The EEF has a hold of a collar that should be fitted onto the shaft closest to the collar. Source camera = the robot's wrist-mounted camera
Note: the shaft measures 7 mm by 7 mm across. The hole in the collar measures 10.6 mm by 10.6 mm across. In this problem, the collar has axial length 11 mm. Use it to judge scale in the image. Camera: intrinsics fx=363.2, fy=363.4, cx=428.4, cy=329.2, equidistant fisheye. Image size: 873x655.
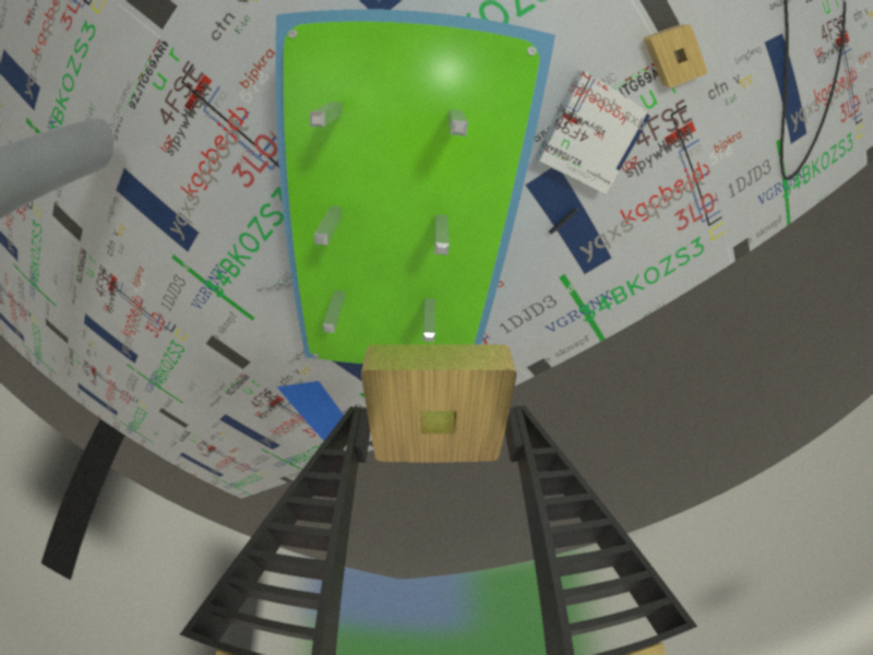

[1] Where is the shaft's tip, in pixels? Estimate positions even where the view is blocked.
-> (441, 250)

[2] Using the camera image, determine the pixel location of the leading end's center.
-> (437, 395)

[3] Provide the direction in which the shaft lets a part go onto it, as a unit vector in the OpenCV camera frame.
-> [0.02, -0.68, 0.74]

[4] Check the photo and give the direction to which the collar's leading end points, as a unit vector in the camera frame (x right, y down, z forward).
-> [0.00, -0.57, 0.82]

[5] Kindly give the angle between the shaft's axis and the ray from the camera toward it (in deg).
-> 30.1

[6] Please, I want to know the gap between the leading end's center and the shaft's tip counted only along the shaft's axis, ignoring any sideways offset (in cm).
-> 9.28

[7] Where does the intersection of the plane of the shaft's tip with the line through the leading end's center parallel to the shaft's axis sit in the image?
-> (437, 248)

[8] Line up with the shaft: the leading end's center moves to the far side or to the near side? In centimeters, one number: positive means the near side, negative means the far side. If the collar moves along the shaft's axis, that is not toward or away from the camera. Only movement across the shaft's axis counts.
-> -0.10

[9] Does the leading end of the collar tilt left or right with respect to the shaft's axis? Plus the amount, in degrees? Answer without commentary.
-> 1.1° left

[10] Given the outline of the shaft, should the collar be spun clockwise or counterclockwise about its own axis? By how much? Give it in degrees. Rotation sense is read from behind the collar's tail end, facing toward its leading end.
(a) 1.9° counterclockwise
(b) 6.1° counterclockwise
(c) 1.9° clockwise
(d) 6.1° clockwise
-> d

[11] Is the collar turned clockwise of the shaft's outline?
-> No.

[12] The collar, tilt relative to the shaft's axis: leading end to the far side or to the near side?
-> Far side

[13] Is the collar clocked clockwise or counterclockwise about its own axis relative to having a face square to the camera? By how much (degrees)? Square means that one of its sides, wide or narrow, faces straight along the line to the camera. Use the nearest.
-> 1.8° clockwise
